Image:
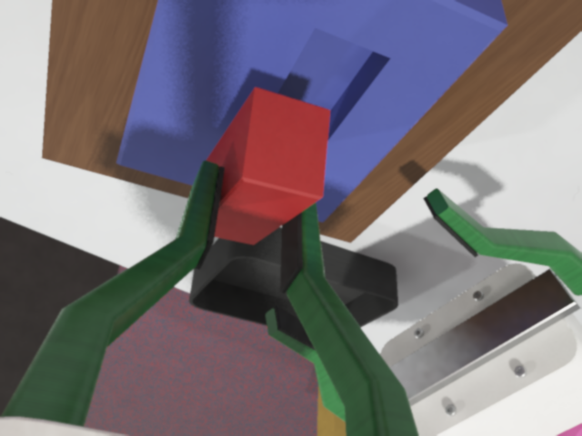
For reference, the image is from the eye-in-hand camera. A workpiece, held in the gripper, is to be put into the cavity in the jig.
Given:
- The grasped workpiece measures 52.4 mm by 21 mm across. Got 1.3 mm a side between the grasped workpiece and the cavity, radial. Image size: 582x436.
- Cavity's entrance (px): [311, 107]
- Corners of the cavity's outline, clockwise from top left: [315, 27], [390, 58], [308, 166], [246, 147]
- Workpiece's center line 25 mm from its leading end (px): [249, 216]
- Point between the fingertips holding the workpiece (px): [254, 193]
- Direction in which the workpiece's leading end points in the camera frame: [0.10, -0.94, 0.32]
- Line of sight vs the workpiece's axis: 63°
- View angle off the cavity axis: 45°
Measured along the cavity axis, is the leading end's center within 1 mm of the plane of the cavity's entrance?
No
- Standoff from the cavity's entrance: 14.4 mm
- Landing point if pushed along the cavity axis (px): [264, 102]
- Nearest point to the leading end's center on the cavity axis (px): [309, 142]
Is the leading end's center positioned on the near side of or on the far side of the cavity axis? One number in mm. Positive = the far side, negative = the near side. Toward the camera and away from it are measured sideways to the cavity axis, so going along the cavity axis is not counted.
-0.5
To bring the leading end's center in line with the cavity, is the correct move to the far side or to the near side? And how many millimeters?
Far side, 0.5 mm
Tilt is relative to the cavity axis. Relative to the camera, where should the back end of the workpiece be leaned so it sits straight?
Toward the camera
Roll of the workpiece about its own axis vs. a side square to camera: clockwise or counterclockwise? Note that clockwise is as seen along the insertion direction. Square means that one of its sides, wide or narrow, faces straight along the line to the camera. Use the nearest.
Clockwise
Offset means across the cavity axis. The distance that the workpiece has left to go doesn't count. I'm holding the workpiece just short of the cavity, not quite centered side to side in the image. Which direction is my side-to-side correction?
Rightward.
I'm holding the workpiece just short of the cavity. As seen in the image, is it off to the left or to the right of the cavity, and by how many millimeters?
To the left, 14.9 mm
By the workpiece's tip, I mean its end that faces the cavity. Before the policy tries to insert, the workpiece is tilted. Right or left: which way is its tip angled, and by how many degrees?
Right, 2 degrees
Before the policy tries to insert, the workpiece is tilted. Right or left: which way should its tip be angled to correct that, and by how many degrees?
Left, 2 degrees
